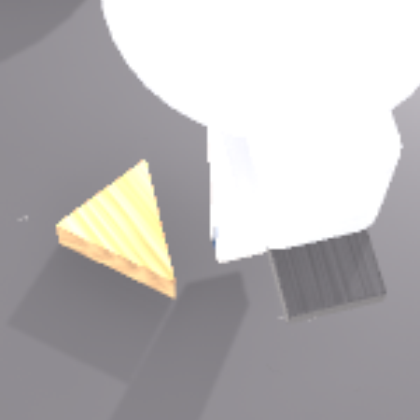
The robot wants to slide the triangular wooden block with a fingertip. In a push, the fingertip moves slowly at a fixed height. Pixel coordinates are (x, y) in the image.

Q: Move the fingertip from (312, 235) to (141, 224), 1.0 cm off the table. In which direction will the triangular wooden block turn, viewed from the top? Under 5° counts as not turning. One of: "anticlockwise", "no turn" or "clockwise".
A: no turn
